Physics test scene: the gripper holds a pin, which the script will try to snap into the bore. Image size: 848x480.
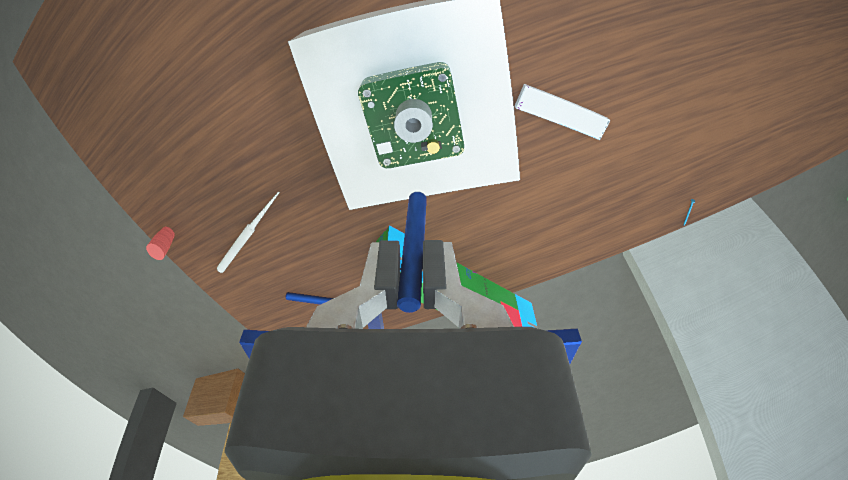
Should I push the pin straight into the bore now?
No. Tilt the pin's tail end 3° to the right, pivoting on its tip. Shift the pin 3 mm to the left and 20 mm nearer to the camera. Then guide it straight in.
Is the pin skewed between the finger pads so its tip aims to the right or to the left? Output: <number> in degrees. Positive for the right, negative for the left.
3
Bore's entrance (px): (413, 125)
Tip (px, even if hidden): (417, 197)
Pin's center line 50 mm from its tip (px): (411, 271)
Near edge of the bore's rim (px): (413, 118)
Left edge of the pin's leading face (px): (411, 197)
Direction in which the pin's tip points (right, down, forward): [0.04, -0.66, 0.75]
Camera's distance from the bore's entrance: 21.7 cm
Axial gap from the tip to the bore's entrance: 43 mm
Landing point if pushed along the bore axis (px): (418, 156)
